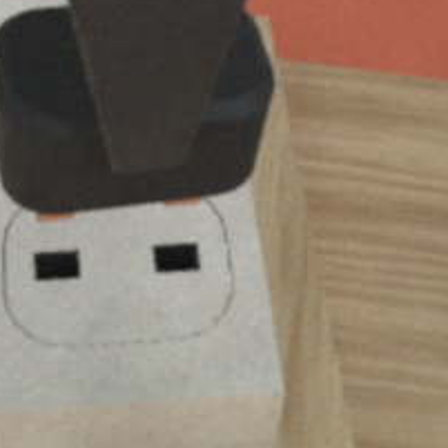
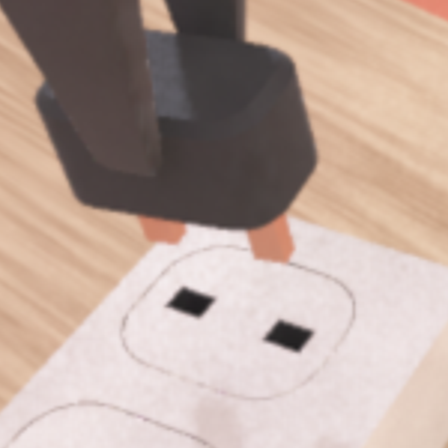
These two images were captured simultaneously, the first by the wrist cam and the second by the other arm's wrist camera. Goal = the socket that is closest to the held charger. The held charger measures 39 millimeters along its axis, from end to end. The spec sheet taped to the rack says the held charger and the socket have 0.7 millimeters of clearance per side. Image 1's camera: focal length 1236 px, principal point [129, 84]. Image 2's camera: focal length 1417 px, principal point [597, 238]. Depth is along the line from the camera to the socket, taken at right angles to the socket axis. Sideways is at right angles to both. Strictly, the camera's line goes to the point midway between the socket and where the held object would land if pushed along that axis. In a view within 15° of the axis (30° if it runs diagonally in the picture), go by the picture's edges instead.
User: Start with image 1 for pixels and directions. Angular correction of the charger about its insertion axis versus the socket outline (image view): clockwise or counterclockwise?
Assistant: clockwise
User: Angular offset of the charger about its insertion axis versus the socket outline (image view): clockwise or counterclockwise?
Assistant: counterclockwise
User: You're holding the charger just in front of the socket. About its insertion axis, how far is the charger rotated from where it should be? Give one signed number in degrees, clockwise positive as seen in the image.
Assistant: -6.6°
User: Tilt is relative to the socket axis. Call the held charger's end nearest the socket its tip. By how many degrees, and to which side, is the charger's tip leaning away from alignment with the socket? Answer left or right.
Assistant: 4.0 degrees, left
